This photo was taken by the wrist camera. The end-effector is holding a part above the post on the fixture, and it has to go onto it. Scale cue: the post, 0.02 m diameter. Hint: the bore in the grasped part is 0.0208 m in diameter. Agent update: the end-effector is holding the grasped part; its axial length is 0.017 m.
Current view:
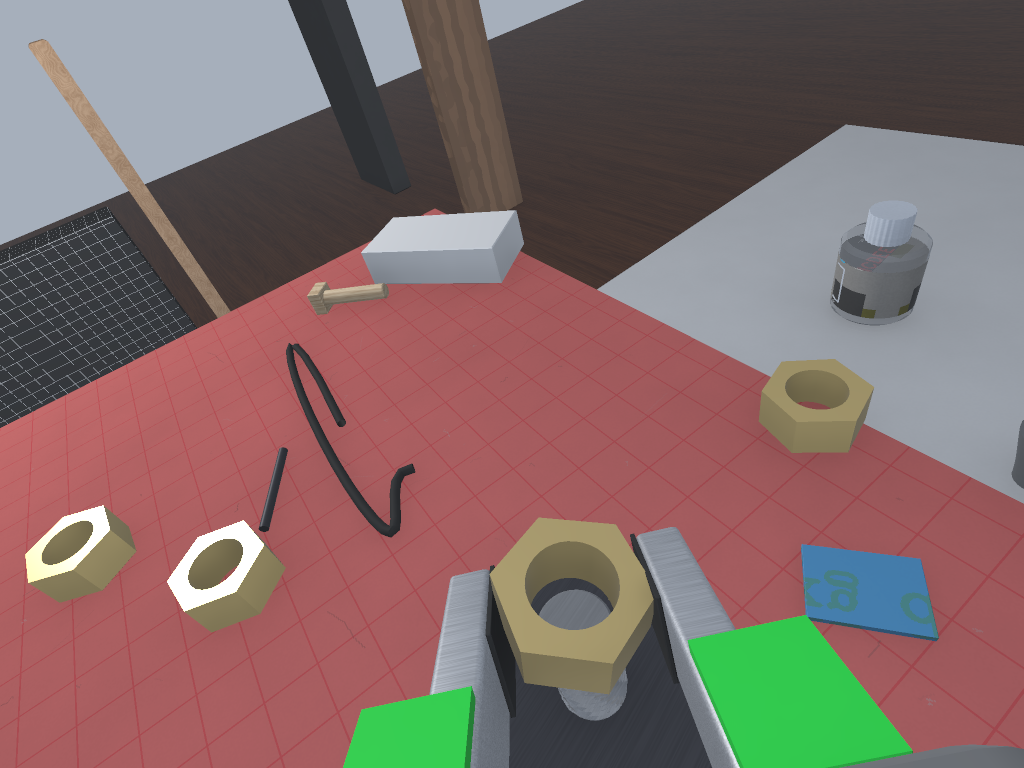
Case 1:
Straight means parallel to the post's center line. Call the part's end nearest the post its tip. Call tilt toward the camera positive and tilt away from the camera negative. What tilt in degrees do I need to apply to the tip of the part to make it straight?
+2°

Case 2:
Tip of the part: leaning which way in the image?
Left

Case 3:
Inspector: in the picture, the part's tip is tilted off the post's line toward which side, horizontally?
Left
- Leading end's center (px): [571, 618]
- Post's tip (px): [574, 625]
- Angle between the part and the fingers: 62°
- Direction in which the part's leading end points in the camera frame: [0.07, 0.74, 0.67]
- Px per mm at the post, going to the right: 4.1
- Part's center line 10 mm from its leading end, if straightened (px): [565, 598]
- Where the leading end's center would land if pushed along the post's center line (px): [574, 625]
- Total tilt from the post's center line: 9°
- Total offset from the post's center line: 0.2 mm
